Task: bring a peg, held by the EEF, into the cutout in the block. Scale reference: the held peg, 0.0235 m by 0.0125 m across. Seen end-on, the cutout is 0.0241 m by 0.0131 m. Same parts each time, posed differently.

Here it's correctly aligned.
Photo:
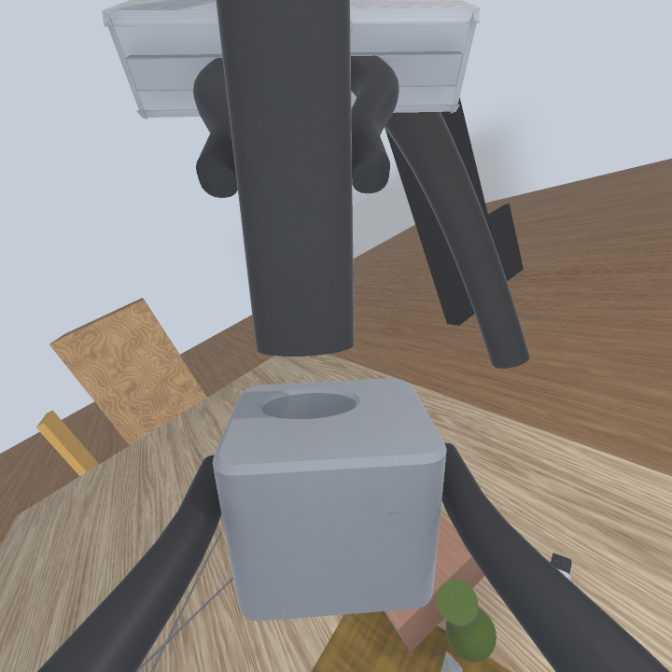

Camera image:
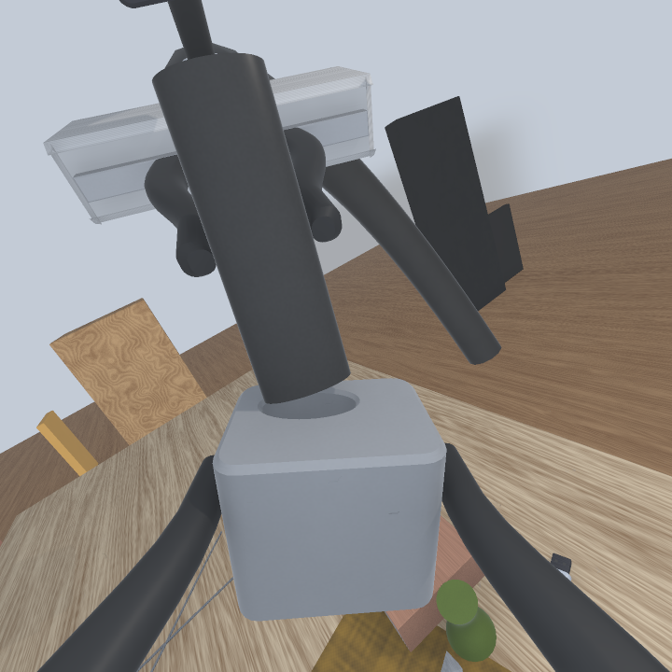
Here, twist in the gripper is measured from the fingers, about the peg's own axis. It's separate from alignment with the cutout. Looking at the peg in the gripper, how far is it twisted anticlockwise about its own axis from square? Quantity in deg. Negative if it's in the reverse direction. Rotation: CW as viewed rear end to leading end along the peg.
2
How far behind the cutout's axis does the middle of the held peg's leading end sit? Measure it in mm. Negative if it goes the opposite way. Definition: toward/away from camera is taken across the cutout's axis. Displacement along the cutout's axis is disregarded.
2.7

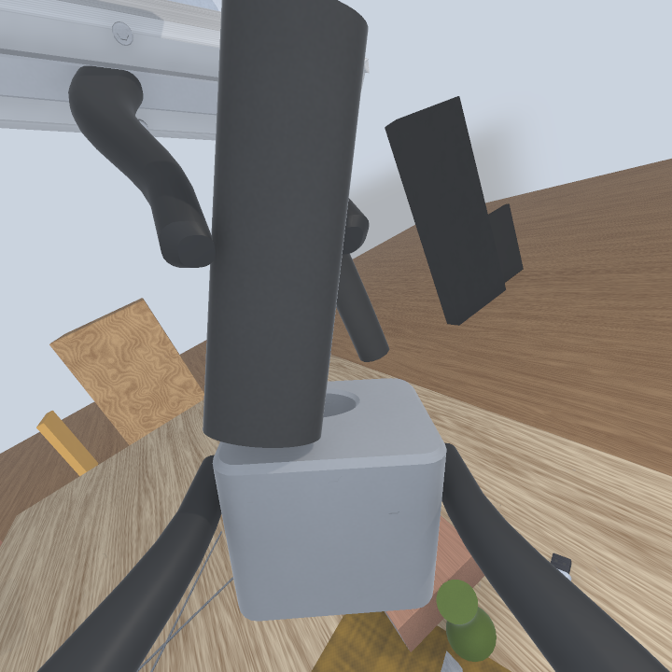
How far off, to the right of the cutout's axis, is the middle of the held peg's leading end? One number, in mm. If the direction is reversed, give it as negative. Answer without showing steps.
-10.7
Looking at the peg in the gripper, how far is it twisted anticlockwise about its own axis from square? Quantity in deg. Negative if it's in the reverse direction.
-22
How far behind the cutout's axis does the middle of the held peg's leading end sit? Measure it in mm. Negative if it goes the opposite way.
-16.6

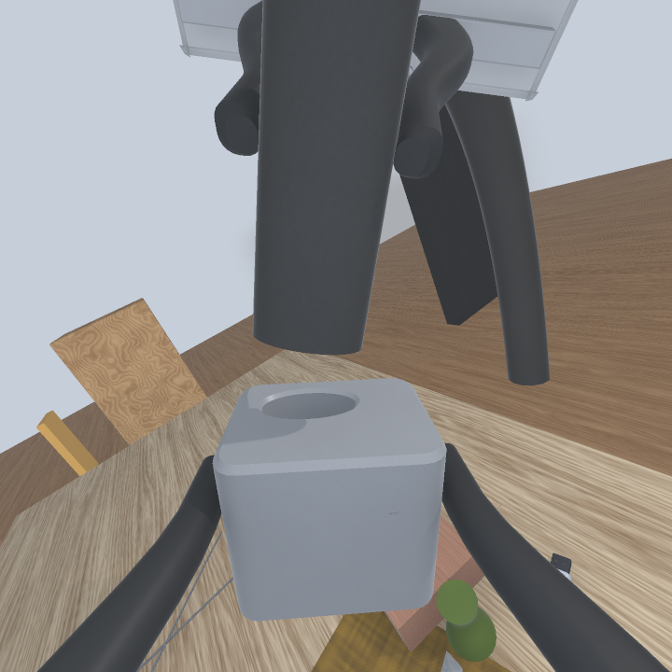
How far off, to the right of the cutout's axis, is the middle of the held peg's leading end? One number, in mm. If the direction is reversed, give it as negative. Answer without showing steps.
0.5
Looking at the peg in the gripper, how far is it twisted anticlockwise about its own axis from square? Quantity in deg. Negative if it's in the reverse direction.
0
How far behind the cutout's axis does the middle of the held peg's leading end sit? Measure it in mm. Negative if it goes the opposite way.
-8.2

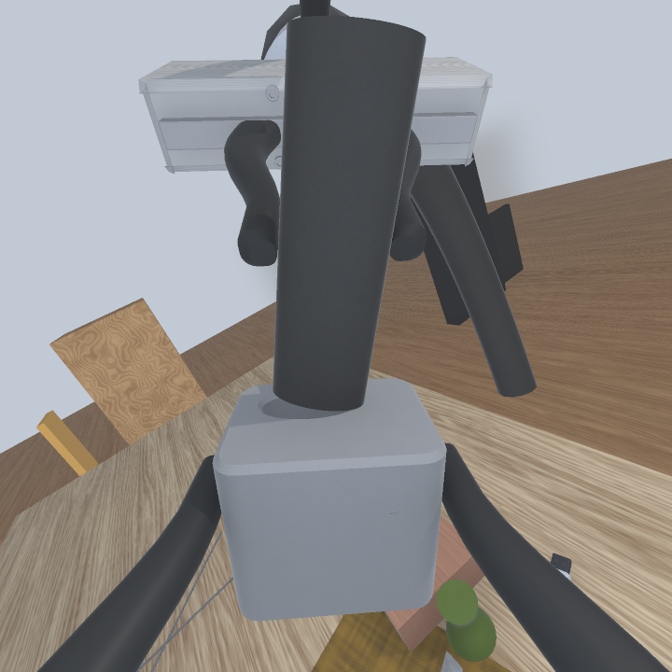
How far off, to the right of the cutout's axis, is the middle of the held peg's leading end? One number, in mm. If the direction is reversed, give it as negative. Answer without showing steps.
2.4
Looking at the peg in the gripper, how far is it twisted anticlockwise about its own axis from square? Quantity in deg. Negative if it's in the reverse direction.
-10
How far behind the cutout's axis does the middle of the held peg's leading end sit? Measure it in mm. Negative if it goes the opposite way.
0.2

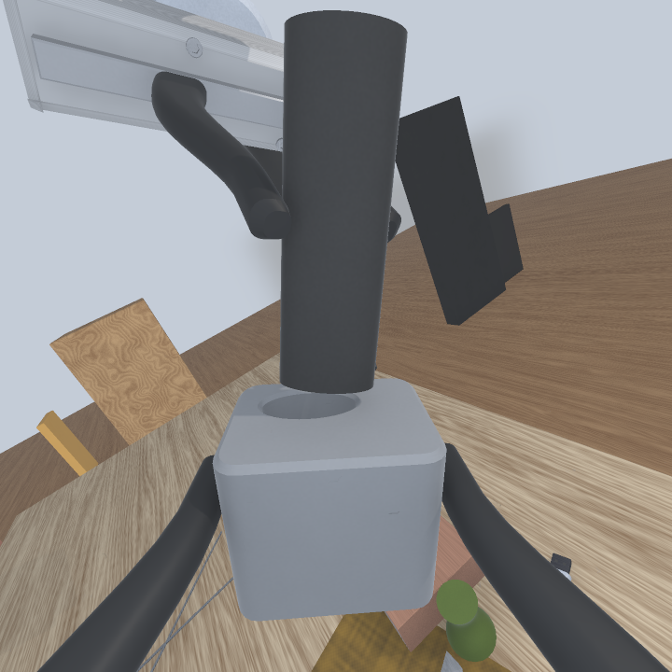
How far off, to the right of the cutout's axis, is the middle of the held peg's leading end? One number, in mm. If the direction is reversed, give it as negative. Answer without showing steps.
4.7
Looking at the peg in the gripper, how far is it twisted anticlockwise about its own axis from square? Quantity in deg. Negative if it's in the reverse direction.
-28
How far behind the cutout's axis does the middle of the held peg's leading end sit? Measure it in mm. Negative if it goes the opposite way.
-0.4

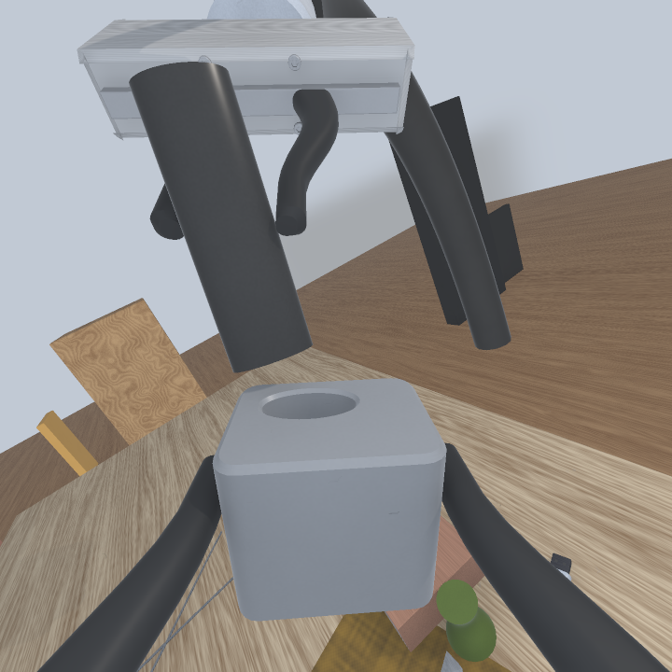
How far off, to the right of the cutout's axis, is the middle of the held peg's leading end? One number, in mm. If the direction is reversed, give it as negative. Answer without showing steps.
-8.2
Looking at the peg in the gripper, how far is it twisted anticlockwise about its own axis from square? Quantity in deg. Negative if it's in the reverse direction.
17
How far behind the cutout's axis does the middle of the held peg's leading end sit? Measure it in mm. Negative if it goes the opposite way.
14.1

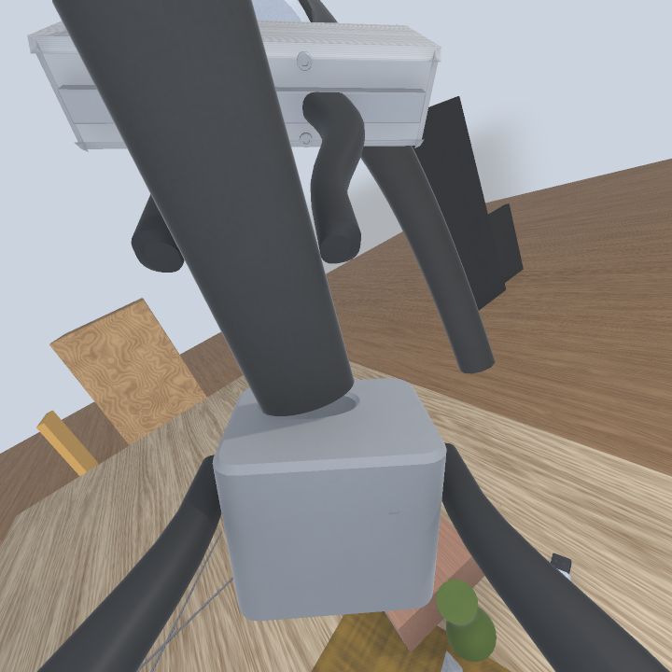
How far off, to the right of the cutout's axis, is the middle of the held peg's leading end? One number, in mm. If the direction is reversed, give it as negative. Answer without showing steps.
-0.3
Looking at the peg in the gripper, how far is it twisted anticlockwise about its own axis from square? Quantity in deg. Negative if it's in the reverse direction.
2
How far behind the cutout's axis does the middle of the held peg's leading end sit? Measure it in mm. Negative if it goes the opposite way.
-3.2
